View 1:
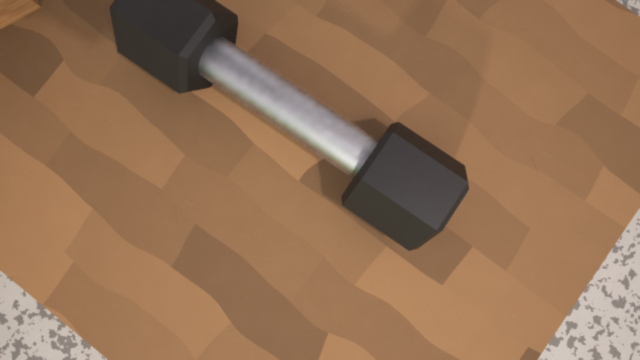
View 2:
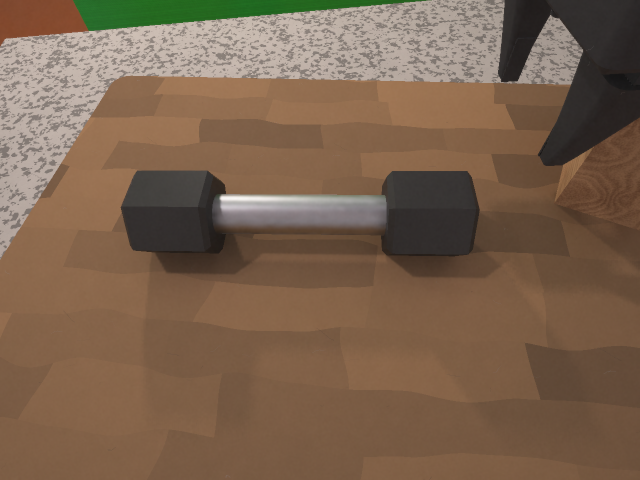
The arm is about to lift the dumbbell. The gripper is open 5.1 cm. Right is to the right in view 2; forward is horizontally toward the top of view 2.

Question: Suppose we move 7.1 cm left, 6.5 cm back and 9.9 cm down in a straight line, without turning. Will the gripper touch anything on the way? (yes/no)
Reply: yes
